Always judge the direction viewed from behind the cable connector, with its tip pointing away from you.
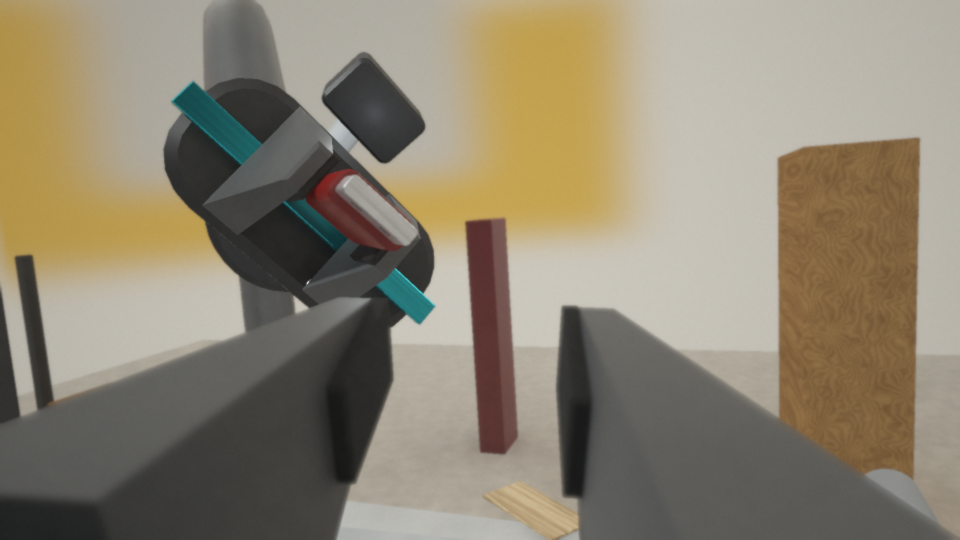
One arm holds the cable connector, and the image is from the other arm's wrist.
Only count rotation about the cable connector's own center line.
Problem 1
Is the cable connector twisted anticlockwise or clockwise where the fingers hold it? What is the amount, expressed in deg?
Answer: 2° clockwise
